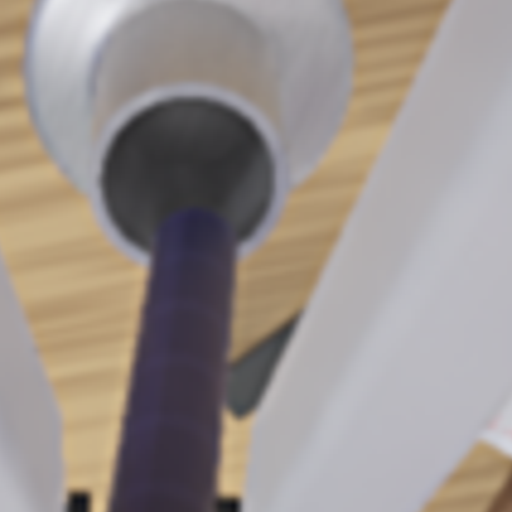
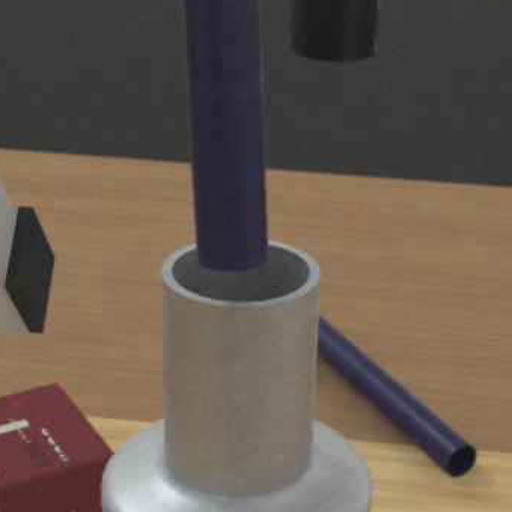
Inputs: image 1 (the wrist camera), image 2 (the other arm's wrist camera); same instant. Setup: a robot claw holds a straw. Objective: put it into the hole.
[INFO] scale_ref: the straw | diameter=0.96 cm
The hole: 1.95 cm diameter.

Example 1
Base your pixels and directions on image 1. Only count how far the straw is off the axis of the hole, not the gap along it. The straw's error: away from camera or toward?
Away from the camera.
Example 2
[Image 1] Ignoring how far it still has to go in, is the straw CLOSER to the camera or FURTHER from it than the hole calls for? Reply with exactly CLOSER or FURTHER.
FURTHER
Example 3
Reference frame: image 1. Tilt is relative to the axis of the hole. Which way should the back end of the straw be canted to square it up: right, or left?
It should be canted right.
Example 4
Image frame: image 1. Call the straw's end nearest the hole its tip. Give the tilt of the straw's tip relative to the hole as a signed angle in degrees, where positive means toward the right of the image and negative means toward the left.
+3°
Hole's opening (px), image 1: [187, 181]
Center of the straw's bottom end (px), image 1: [195, 249]
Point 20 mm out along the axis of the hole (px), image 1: [187, 255]
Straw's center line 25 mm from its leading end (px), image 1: [182, 350]
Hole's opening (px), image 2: [241, 270]
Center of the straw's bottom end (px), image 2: [232, 257]
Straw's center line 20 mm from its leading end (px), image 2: [226, 114]
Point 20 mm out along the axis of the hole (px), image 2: [243, 135]
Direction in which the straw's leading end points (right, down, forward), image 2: [0.01, 0.90, 0.43]
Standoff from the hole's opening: 4.8 mm
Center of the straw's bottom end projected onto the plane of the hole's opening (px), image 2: [232, 288]
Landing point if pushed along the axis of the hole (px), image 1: [195, 232]
